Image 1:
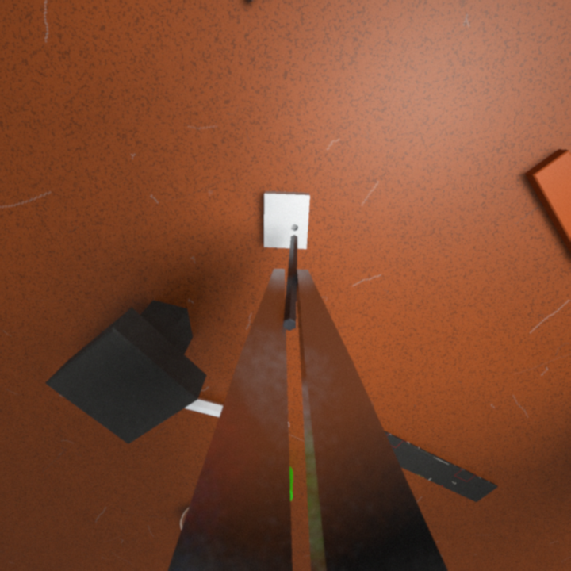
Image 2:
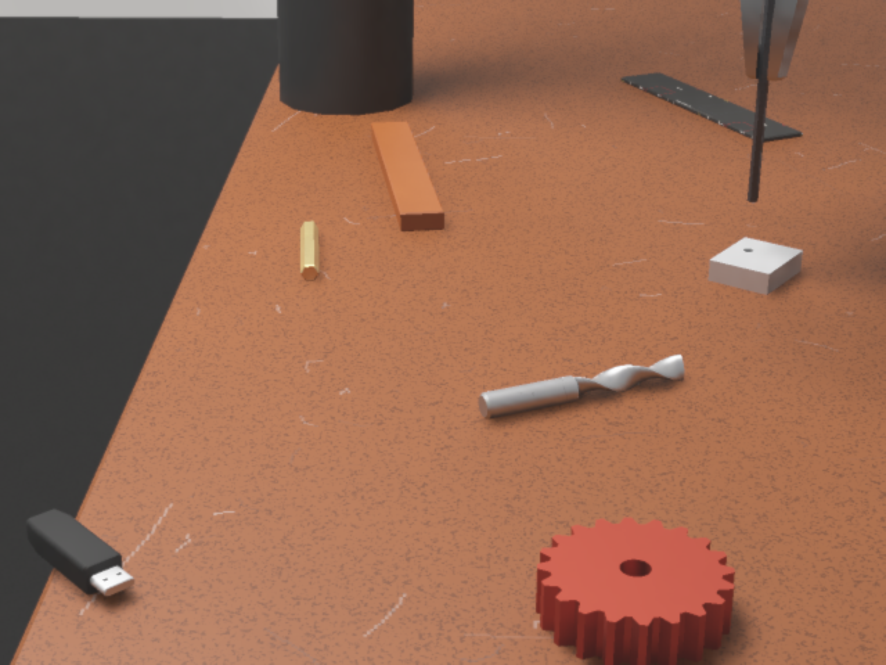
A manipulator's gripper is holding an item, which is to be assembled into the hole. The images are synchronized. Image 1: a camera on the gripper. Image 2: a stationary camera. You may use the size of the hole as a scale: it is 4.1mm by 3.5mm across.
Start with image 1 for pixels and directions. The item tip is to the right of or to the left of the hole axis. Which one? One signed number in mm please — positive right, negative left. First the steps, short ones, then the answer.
Tip at (294, 238), hole at (294, 227)
Gap along the axis ≈ 18.5 mm
Pushed straight in, it lands at (294, 227)
Its miss has a component of 0.2 px right
Scale that way ≈ 1.92 px/mm
Offset = 0.2 / 1.92 = 0.1 mm
Answer: 0.1
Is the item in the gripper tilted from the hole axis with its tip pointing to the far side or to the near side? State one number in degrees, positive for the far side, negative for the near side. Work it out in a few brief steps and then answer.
If it were straight, the item would be seen about 17° from end-on
It's seen about 17° from end-on
Its tail end leans 17 - 17 = 0°
Answer: 0
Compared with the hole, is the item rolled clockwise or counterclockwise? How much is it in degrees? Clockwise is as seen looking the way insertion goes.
Can't tell exactly from this view: probably between 16° clockwise and 17° counterclockwise. I'd look again from closer, or from another side.
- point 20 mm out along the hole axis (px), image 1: (294, 239)
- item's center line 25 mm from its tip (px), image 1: (293, 256)
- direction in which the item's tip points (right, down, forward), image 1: [0.04, -0.42, 0.90]
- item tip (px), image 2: (752, 201)
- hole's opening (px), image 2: (748, 250)
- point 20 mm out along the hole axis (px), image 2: (753, 197)
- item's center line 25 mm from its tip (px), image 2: (758, 133)
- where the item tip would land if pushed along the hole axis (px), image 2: (748, 250)
